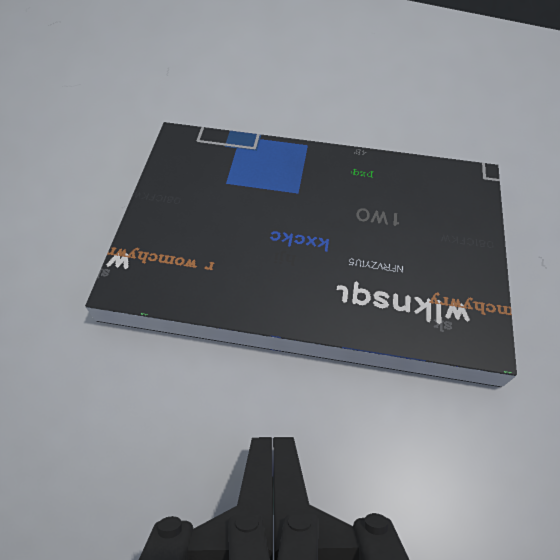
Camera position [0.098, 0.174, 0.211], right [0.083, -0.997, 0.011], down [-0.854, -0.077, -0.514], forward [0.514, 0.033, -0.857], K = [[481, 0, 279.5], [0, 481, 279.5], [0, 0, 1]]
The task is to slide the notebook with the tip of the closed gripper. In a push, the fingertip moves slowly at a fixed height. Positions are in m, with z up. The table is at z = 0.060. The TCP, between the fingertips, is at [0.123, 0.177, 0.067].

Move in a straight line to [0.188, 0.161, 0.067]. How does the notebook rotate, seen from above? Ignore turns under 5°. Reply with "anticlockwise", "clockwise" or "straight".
anticlockwise

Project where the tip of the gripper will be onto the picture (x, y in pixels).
[333, 273]
